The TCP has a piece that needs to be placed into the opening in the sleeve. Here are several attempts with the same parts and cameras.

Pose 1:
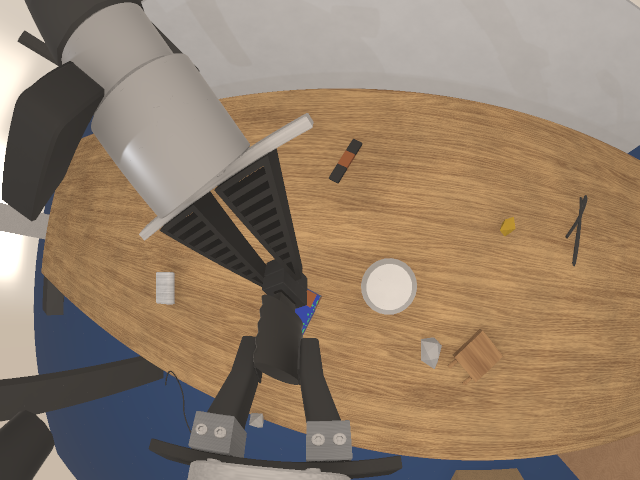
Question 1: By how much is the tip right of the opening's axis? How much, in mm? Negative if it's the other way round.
0
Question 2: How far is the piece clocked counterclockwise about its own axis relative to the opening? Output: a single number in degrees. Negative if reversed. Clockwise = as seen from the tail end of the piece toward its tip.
0
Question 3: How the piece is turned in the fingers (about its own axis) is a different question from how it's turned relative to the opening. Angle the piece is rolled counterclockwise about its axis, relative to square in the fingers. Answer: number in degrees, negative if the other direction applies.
30

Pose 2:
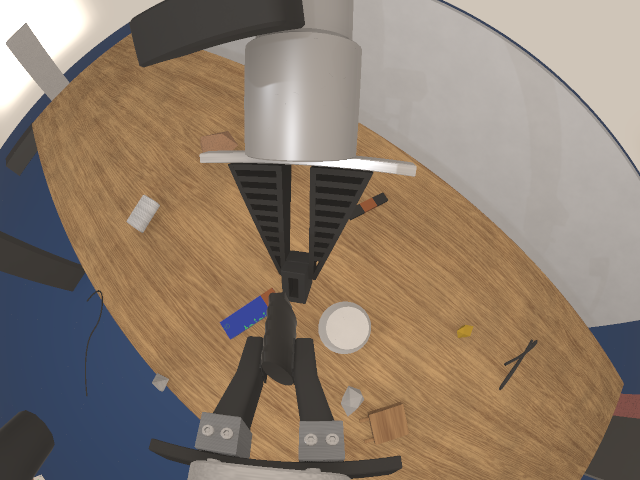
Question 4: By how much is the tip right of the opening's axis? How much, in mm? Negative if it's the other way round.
-3
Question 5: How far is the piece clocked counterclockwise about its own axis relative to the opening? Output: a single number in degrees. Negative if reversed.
13
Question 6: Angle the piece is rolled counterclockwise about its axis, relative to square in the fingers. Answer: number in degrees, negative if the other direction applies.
13

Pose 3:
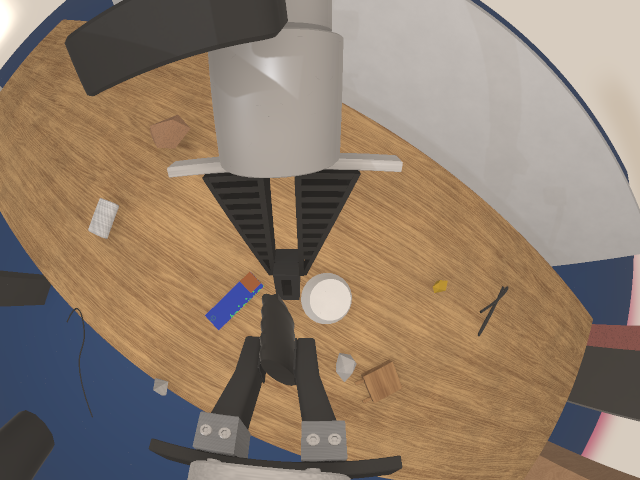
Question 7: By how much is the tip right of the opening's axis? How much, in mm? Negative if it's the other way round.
-4
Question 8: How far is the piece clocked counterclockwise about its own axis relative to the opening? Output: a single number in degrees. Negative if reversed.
18
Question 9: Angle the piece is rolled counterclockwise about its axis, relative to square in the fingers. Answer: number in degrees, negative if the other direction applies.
18

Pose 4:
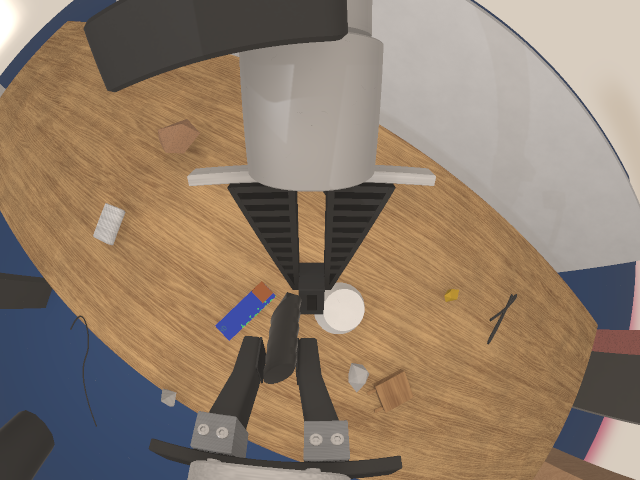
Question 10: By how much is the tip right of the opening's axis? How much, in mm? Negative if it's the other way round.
-15
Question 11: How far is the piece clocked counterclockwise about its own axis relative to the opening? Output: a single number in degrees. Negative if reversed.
-25
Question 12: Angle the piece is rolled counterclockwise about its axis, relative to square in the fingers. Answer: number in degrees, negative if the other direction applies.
-25

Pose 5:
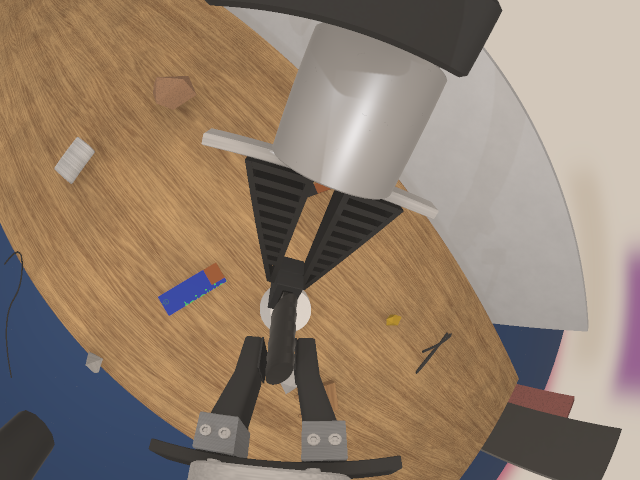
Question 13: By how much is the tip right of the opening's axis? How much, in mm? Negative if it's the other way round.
0
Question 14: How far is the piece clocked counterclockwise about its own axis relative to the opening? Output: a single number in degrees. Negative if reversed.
0
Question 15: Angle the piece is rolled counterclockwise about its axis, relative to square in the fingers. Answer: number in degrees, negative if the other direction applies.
-20

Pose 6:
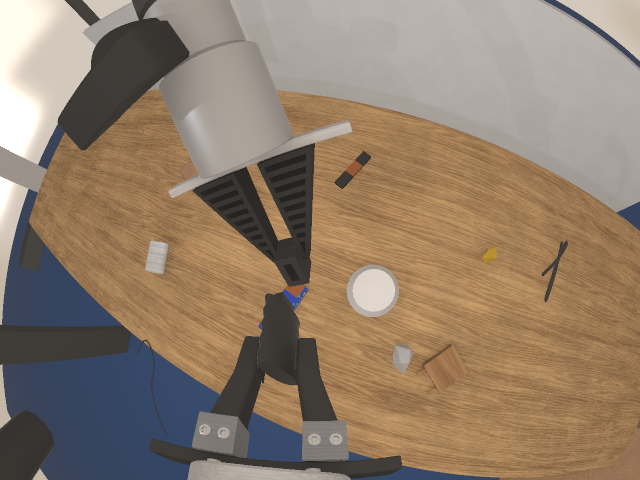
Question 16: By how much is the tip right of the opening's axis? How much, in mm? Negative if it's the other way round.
-2
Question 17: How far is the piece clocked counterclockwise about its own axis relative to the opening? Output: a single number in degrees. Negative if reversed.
2
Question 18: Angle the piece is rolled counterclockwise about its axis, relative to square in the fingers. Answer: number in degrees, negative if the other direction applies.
22

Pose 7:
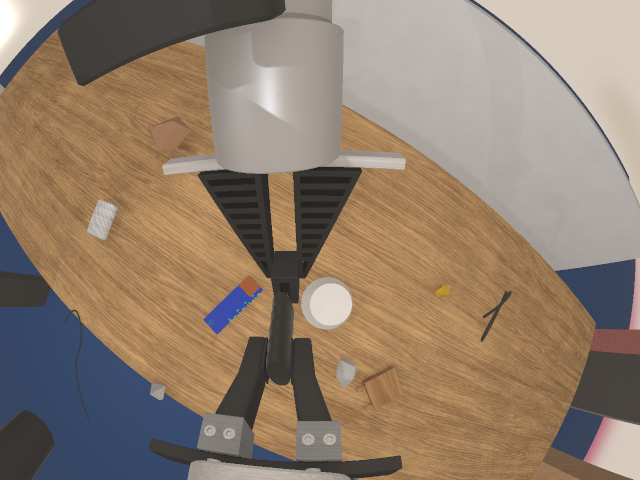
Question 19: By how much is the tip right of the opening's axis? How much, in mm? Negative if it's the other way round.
0
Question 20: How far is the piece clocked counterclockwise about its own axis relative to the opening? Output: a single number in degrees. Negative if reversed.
0
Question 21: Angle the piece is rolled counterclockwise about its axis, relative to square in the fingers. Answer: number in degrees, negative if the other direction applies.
0

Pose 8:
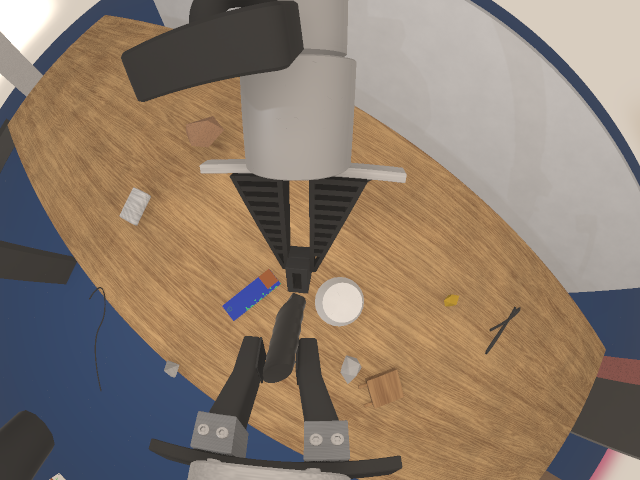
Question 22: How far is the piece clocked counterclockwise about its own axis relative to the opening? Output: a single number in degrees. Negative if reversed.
-25
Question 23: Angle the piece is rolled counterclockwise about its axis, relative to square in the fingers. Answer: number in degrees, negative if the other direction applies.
-25
